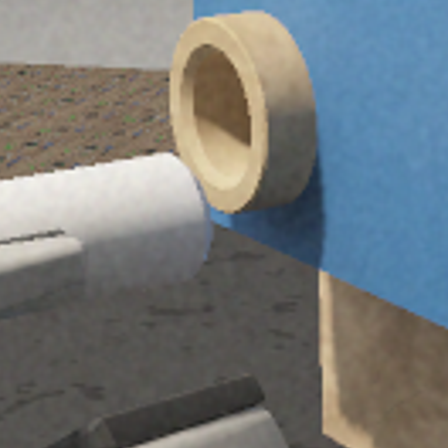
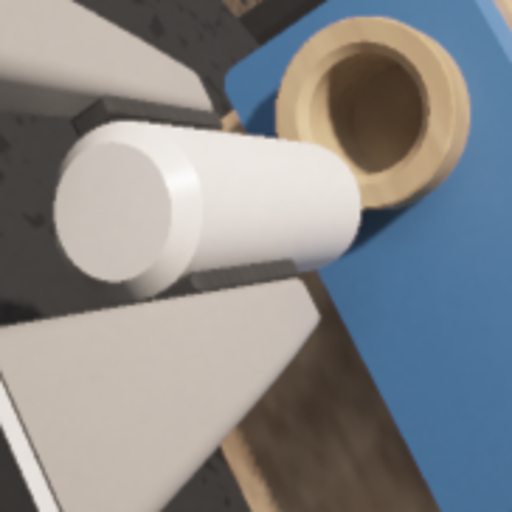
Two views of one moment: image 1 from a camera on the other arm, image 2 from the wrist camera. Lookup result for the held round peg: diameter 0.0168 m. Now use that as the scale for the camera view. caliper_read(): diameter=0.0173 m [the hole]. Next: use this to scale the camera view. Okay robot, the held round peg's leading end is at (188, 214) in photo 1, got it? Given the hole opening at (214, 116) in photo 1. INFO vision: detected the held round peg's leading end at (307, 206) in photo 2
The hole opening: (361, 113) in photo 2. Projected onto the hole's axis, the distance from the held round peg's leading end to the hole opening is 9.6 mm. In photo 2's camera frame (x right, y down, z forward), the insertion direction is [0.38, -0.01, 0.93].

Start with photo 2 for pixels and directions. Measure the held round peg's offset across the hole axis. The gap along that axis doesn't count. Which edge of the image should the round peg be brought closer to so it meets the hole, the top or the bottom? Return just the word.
top

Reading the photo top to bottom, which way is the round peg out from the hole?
Toward the bottom

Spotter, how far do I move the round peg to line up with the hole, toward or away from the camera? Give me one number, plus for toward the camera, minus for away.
+2.9 mm

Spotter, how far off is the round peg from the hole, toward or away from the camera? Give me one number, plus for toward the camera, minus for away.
-2.9 mm

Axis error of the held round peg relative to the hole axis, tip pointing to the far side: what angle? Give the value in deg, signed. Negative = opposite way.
0.0
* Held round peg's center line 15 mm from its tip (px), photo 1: (83, 234)
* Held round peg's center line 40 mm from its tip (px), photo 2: (144, 210)
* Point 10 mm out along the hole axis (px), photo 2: (335, 107)
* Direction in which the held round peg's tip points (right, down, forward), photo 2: [0.38, -0.01, 0.93]
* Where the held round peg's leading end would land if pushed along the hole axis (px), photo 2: (333, 206)
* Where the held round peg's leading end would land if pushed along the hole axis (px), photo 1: (251, 202)
